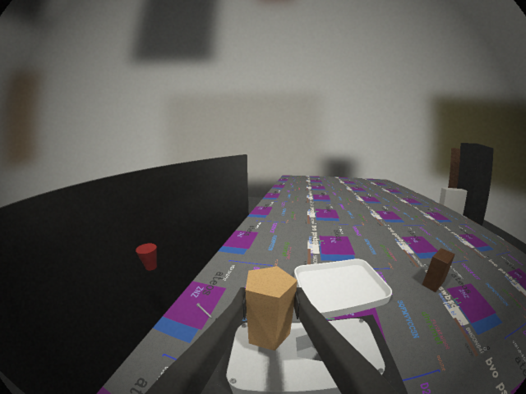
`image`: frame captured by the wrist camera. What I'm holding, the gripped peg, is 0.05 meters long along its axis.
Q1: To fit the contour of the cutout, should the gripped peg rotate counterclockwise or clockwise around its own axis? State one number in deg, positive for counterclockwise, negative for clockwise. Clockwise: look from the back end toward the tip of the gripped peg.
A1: -2
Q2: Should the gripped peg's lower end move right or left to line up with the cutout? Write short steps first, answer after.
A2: Tip at [267, 334], cutout at [313, 346]
Gap along the axis ≈ 14.1 mm
Pushed straight in, it lands at [267, 344]
Its miss has a component of 45.6 px left
Scale that way ≈ 1.36 px/mm
Offset = 45.6 / 1.36 = 33.5 mm
Answer: right
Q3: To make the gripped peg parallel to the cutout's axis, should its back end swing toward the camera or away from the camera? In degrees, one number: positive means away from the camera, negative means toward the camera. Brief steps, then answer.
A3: If it were straight, the gripped peg would be seen about 37° from end-on
It's seen about 37° from end-on
Its back end leans 37 - 37 = 0°
Answer: 0
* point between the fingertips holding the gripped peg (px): [270, 295]
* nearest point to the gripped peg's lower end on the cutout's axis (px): [316, 335]
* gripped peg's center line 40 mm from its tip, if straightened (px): [267, 293]
